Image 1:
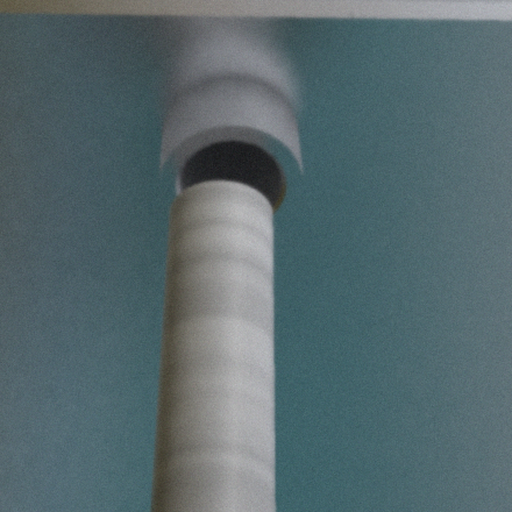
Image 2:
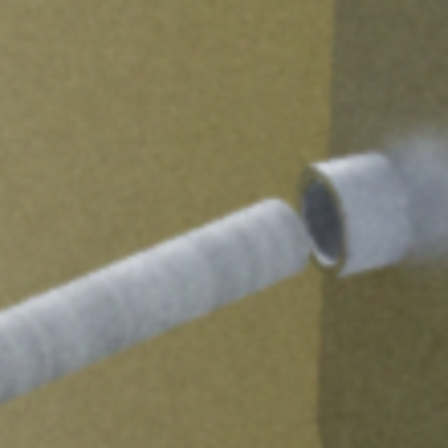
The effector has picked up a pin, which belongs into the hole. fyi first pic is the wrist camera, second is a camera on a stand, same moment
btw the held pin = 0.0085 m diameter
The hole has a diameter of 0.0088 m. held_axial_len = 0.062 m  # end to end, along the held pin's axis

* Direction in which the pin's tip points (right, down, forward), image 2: [0.78, -0.28, 0.55]
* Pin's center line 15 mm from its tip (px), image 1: (216, 369)
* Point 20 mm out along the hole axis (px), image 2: (155, 259)
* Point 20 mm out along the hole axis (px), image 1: (234, 345)

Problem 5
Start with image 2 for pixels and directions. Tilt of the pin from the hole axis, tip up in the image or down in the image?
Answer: Up

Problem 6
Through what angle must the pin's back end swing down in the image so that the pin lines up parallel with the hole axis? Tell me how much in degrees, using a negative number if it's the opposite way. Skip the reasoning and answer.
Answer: -8.4
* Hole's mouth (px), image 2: (321, 221)
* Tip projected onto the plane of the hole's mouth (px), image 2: (319, 227)
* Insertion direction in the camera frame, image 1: [-0.01, -0.56, 0.83]
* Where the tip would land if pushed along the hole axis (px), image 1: (220, 183)
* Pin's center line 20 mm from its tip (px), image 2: (139, 298)
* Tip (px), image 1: (221, 215)

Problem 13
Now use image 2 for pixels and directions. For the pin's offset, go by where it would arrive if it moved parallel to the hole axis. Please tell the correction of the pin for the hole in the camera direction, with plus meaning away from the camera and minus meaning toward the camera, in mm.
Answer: -0.7 mm

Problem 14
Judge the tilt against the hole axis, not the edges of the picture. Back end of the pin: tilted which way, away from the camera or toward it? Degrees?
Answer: Toward the camera, 10.7°

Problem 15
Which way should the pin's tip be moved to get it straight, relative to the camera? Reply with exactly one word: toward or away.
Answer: toward
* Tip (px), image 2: (282, 236)

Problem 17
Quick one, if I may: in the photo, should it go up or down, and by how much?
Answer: Up, 0.6 mm

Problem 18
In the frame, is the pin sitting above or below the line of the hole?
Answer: Below
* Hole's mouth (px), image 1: (231, 186)
